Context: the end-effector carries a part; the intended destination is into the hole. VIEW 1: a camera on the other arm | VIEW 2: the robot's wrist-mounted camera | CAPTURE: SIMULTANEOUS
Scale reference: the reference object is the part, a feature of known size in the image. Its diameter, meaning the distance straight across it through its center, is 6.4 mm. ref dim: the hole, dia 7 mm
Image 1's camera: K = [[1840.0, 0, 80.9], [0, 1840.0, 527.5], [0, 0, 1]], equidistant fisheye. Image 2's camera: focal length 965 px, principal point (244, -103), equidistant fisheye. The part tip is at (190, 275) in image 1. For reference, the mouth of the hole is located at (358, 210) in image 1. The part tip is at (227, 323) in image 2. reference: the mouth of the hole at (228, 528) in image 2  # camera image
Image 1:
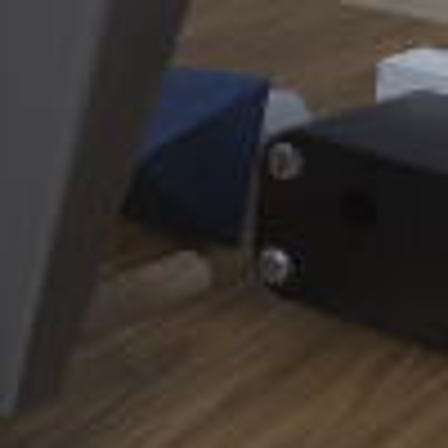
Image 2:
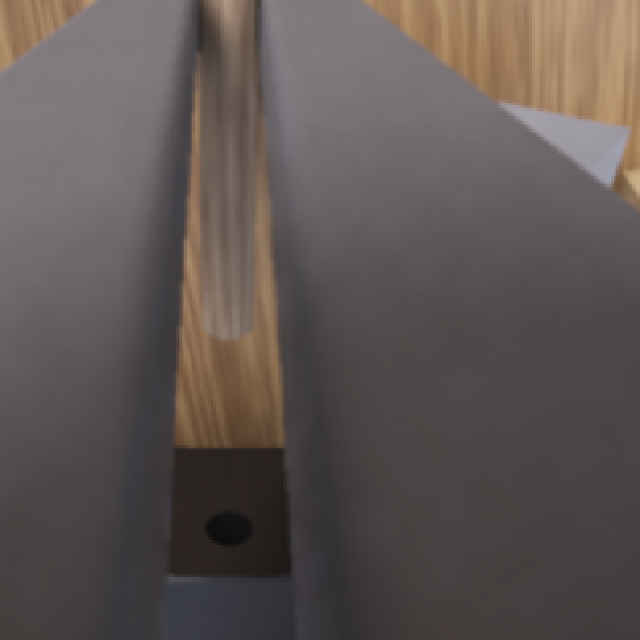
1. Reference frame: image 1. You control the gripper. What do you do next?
It's lined up and straight, so slide it straight in.
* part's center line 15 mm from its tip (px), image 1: (118, 303)
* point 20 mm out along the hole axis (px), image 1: (283, 240)
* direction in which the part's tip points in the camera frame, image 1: [0.64, -0.34, 0.69]
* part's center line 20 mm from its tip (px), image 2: (228, 186)
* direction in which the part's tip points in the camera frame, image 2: [-0.01, 0.97, 0.25]
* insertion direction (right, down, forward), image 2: [-0.01, 0.97, 0.25]
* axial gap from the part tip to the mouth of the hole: 41.8 mm
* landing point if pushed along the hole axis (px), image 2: (228, 529)
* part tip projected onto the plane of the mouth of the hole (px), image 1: (358, 209)

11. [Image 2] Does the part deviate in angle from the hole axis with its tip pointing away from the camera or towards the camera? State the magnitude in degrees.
0.0°
